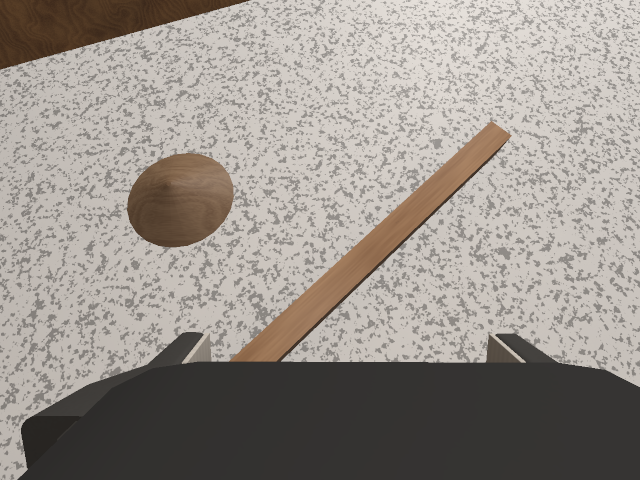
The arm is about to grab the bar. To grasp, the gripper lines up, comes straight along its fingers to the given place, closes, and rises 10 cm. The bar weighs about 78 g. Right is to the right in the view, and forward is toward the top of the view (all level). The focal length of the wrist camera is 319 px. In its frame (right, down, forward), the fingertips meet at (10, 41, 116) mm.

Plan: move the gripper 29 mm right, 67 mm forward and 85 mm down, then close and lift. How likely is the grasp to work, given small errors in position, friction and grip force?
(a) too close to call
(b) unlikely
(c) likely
a

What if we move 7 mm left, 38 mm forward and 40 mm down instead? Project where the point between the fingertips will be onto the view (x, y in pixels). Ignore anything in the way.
(327, 275)

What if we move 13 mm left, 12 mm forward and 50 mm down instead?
(315, 328)

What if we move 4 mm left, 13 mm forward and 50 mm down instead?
(332, 327)

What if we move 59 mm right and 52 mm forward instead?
(486, 221)
